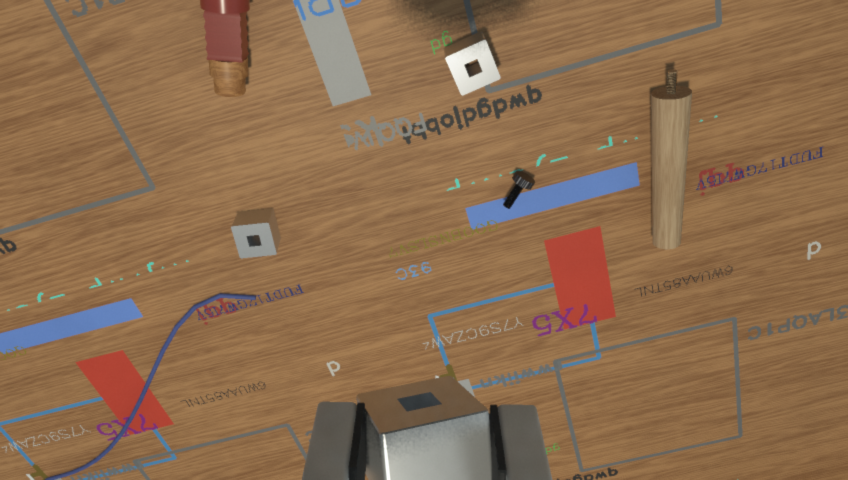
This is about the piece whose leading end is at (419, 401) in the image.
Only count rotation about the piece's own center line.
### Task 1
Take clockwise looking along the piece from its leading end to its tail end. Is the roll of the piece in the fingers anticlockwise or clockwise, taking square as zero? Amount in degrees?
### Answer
17.5° anticlockwise

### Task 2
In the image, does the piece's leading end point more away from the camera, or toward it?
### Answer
Toward
